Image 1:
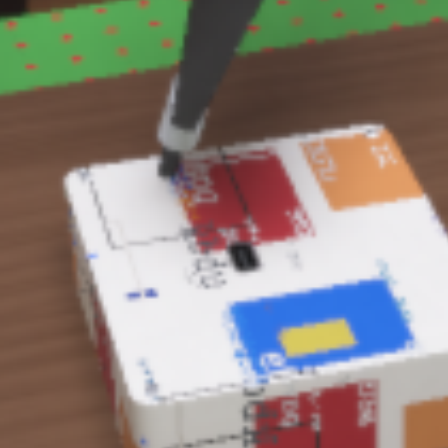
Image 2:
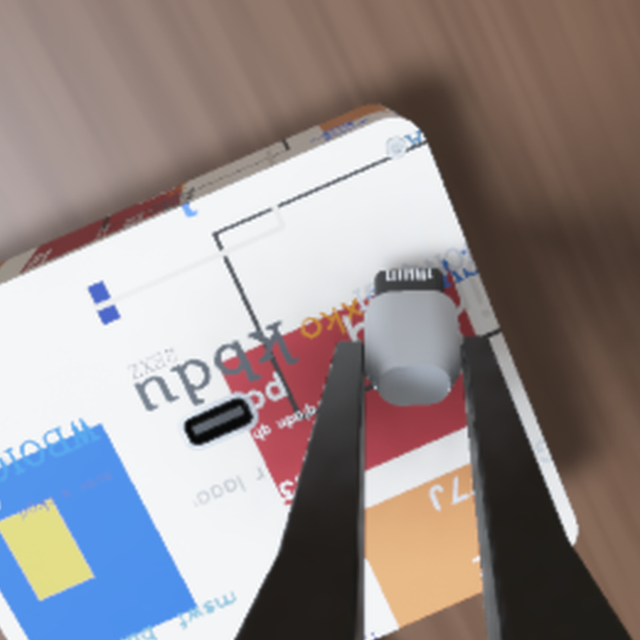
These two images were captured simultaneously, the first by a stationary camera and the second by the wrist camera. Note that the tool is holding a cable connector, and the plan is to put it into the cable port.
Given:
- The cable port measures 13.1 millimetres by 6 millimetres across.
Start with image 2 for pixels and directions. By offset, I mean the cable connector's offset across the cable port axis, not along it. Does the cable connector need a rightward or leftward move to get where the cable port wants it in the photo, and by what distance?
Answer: Leftward, 41.2 mm
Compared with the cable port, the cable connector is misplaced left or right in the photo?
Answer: Right
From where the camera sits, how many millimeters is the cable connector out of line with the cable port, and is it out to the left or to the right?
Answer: 41.2 mm, to the right
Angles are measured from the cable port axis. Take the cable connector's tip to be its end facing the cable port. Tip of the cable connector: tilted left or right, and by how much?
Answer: Right by 11°
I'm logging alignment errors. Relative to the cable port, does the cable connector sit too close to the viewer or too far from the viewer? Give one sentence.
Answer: It sits too close to the viewer.
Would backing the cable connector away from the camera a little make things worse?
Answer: No
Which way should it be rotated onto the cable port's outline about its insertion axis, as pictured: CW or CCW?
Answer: CCW
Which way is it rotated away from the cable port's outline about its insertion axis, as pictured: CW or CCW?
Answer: CW
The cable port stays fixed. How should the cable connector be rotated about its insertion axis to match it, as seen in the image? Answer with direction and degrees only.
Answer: counterclockwise 19 degrees
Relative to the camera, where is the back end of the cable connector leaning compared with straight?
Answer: Away from the camera
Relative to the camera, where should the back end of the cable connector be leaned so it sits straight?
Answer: Toward the camera
